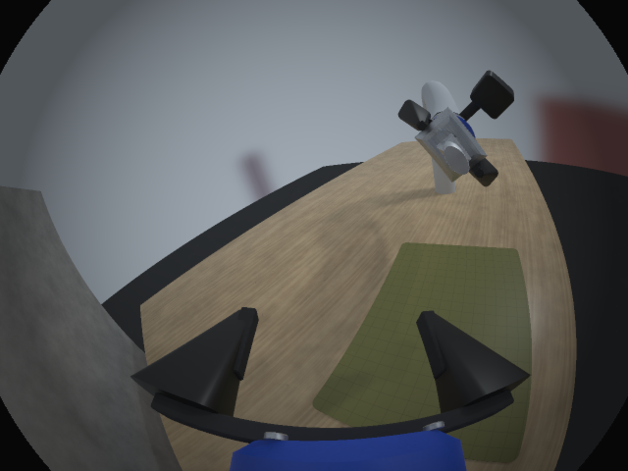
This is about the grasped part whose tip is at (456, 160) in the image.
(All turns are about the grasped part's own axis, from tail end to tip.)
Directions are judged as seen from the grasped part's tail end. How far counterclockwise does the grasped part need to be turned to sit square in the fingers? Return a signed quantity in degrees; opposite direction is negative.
-13
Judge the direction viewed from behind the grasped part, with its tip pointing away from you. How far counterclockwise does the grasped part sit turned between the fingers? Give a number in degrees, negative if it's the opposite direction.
+13
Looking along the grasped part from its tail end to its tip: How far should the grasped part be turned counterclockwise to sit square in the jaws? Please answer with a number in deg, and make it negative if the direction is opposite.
-13
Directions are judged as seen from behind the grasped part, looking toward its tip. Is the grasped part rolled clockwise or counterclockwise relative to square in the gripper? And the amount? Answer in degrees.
Counterclockwise, 13 degrees
